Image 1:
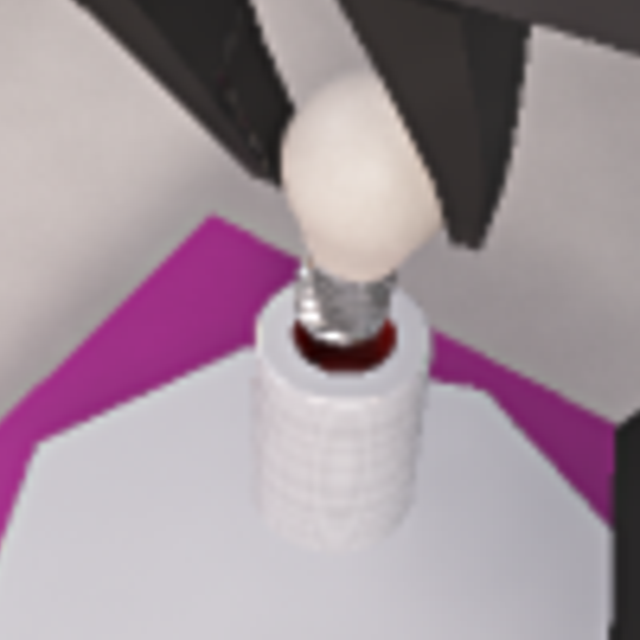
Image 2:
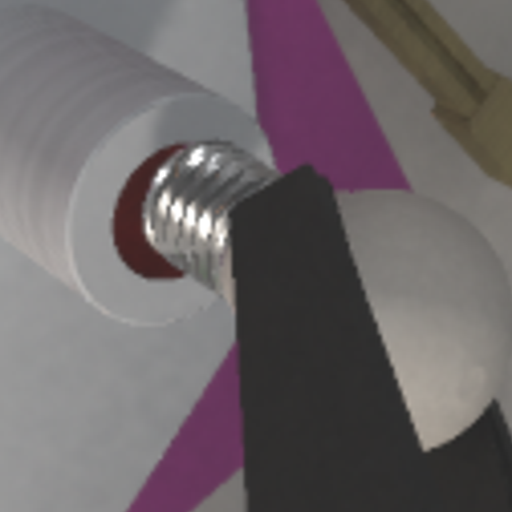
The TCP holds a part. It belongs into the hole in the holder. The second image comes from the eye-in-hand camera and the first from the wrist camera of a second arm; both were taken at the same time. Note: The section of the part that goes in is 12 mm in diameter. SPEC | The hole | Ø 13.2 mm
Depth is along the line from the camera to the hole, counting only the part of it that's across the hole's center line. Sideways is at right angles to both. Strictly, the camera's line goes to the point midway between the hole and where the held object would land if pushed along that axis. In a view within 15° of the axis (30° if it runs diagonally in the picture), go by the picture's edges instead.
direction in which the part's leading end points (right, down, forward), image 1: [-0.15, 0.52, 0.84]
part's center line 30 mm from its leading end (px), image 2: [420, 349]
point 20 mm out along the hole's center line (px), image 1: [353, 219]
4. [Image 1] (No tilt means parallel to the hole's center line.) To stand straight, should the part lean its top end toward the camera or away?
away
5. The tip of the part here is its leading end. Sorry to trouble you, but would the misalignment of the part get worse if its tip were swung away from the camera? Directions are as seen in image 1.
Yes
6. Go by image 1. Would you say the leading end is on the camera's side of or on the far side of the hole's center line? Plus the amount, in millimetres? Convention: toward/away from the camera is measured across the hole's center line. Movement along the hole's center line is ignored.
far side, 2.1 mm
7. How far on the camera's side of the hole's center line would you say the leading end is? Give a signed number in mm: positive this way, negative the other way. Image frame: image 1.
-2.1
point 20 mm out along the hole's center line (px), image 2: [304, 295]
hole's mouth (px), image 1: [344, 335]
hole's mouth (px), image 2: [176, 212]
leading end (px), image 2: [194, 197]
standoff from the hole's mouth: 2.5 mm
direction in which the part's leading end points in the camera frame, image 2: [-0.45, -0.42, 0.79]
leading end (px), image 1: [339, 308]
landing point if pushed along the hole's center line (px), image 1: [338, 322]
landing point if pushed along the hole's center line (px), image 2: [179, 188]
